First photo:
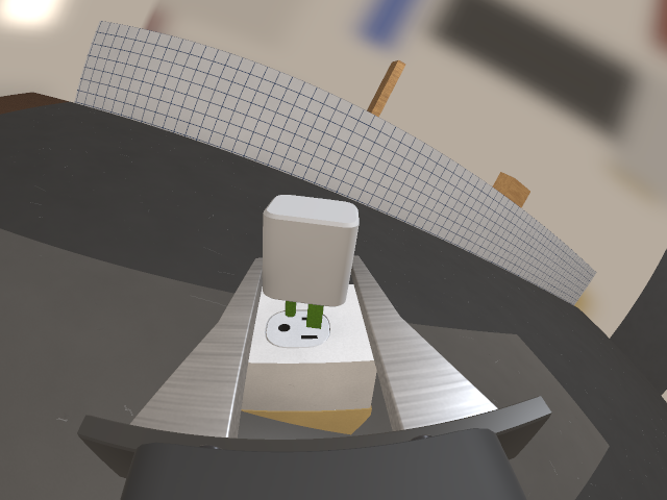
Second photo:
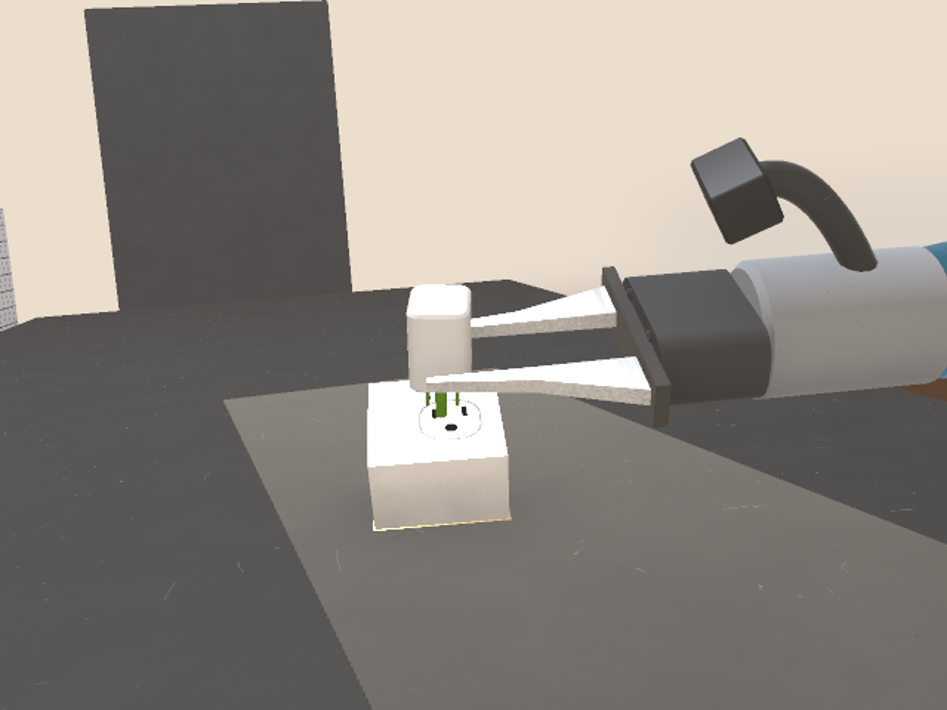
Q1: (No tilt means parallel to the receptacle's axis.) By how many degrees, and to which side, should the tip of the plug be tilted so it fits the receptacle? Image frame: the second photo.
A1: 1.9° to the right
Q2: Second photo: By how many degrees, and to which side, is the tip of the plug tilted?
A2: 1.9° to the left
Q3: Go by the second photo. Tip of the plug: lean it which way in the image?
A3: Right
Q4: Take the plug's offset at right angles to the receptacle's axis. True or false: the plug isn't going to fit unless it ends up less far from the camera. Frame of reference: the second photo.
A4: True
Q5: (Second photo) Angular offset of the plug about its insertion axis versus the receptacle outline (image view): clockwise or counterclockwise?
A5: clockwise
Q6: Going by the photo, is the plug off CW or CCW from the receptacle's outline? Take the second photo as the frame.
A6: It's off 6.1° CW.
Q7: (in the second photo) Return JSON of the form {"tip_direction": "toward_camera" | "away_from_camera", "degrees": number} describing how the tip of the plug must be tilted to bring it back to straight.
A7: {"tip_direction": "away_from_camera", "degrees": 5.9}
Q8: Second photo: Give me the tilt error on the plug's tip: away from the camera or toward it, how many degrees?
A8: Toward the camera, 5.9°
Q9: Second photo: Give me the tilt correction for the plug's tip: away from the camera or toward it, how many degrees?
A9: Away from the camera, 5.9°
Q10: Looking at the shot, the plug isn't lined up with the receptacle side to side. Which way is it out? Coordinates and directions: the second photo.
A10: Left
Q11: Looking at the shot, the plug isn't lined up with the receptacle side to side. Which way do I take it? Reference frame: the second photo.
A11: Right
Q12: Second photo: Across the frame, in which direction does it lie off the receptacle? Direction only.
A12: left
